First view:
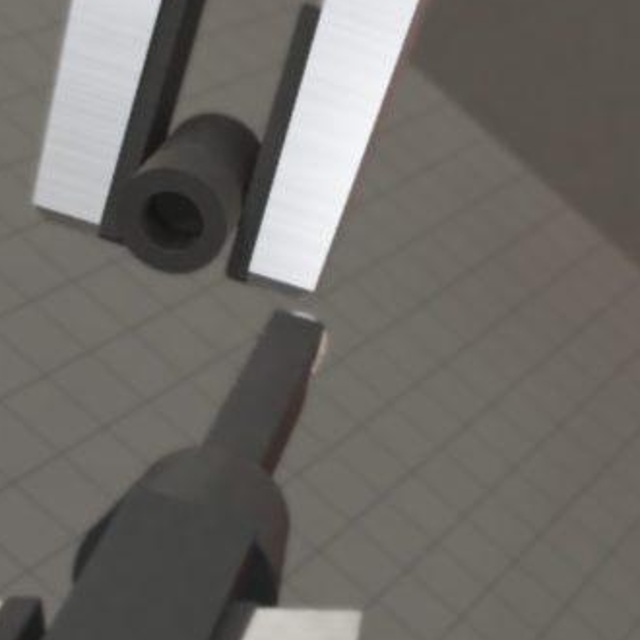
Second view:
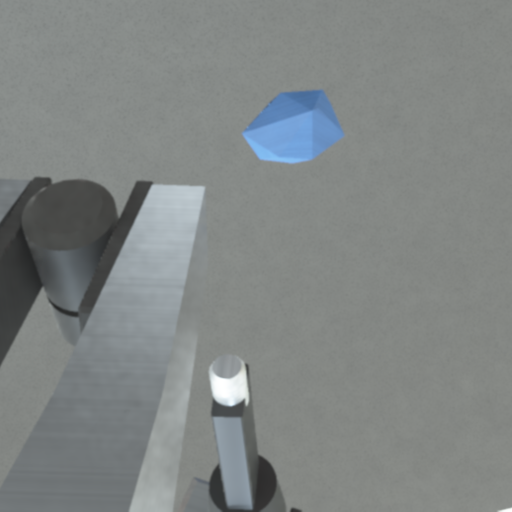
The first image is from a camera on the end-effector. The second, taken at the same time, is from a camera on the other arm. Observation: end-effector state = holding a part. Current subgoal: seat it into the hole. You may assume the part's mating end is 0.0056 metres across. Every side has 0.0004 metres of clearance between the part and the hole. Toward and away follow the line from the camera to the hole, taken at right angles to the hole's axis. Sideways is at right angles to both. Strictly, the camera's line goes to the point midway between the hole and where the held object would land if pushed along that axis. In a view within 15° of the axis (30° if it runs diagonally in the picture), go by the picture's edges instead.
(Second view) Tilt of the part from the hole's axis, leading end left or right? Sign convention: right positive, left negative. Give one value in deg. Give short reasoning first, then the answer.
Leading end at (226, 366)
50 mm back along its center line: (245, 503)
If it were straight, that would be at (245, 503)
The difference has a component of 0.0 px right
At about 5.41 px/mm, that's 0.0 / 5.41 = 0.0 mm
Its back end leans asin(0.0 / 50) = 0° that way
Answer: 0
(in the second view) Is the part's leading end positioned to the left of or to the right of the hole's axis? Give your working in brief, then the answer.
Leading end at (226, 366), hole at (99, 314)
Gap along the axis ≈ 15.5 mm
Pushed straight in, it lands at (219, 310)
Its miss has a component of 118.4 px right
Scale that way ≈ 7.33 px/mm
Offset = 118.4 / 7.33 = 16.2 mm
Answer: right
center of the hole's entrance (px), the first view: (171, 221)
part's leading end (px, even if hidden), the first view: (300, 335)
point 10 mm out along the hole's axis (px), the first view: (148, 252)
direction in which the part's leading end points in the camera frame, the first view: [-0.02, -0.46, 0.89]
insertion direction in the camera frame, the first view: [-0.02, -0.46, 0.89]
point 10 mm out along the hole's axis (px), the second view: (110, 352)
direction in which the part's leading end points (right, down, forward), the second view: [0.05, -0.67, -0.74]
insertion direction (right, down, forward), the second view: [0.05, -0.67, -0.74]
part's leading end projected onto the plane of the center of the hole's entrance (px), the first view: (325, 283)
